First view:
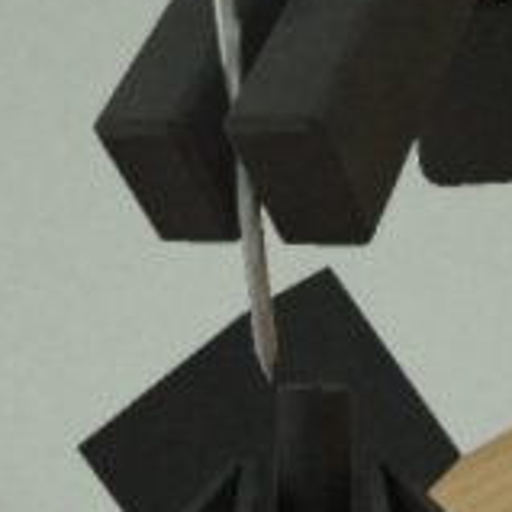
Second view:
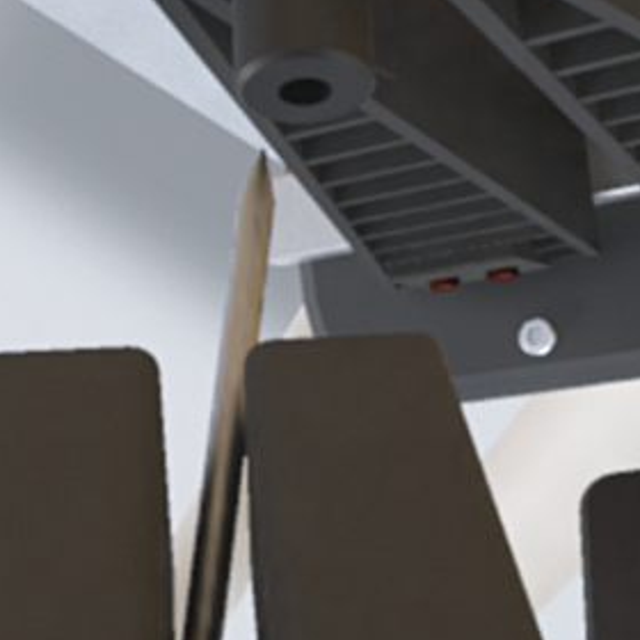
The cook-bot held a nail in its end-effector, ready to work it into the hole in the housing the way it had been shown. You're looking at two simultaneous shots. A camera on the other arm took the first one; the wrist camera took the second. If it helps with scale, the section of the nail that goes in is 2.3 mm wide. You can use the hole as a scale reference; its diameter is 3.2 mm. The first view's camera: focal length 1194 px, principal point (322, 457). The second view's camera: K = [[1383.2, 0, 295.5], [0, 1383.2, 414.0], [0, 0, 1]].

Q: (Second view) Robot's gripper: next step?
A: Swing the nail's rear end 8° right, pivoting on its tip. Move the nail 0.0026 m right and 0.0054 m closer to the camera. Then guide it straight in.
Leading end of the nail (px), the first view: (269, 381)
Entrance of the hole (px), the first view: (314, 386)
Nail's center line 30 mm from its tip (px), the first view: (235, 87)
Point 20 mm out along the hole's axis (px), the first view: (316, 195)
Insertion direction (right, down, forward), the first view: [-0.01, 0.99, 0.13]
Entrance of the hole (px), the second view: (305, 92)
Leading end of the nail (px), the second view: (263, 150)
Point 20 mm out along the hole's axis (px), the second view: (318, 425)
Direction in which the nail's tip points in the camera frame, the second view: [0.10, -0.95, 0.29]
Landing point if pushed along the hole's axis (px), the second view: (262, 139)
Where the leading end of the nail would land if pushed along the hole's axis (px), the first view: (269, 388)
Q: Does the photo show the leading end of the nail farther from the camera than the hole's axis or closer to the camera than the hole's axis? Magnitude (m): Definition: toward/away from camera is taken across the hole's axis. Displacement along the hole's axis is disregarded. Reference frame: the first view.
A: Closer, 0.0037 m
